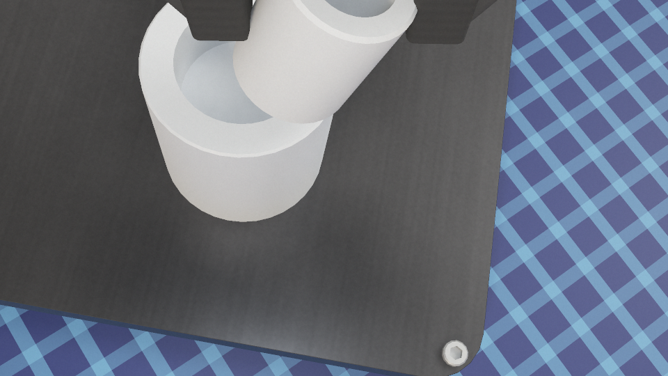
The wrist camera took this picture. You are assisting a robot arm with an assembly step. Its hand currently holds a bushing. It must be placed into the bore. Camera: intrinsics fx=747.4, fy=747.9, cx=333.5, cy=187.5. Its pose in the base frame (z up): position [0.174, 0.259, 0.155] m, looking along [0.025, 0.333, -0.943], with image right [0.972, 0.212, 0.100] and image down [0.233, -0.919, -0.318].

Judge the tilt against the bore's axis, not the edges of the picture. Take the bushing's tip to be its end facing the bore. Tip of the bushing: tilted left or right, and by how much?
Left by 15°
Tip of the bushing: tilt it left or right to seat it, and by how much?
Right by 15°
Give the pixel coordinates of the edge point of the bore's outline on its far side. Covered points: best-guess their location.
(244, 3)
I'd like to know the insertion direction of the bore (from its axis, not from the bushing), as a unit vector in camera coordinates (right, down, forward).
[-0.10, 0.32, 0.94]
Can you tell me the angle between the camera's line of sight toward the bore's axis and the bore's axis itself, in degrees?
28°
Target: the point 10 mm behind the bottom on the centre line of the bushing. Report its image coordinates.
(315, 32)
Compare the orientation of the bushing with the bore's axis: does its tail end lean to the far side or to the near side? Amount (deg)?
far side, 2°
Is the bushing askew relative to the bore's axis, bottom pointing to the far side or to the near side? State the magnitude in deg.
near side, 2°
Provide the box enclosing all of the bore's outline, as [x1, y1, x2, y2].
[173, 3, 308, 123]
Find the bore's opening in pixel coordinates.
(241, 61)
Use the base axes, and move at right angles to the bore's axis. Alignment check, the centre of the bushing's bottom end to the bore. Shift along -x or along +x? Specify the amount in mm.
-x, 8.9 mm
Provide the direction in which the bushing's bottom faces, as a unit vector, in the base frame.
[-0.25, -0.10, -0.96]
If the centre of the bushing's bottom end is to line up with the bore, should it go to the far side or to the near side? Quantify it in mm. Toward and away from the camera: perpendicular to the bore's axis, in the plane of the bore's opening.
far side, 4.9 mm
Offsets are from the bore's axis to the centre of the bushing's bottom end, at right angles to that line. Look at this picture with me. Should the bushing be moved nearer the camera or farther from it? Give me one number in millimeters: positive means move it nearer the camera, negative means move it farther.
-4.9 mm
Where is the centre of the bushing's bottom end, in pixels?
(293, 67)
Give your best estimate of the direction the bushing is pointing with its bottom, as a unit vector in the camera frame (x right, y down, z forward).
[-0.36, 0.34, 0.87]
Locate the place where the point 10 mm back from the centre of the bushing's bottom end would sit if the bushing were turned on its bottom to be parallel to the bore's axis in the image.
(296, 33)
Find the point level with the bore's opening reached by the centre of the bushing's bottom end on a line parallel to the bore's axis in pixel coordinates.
(290, 91)
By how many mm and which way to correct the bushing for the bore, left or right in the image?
8.1 mm left
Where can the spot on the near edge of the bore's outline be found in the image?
(239, 123)
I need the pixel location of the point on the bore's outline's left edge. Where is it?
(173, 58)
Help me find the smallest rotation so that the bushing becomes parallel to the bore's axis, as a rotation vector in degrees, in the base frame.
[6, -14, 0]
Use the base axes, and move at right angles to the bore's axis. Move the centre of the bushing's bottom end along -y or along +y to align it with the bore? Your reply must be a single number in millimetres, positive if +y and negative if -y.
+3.0
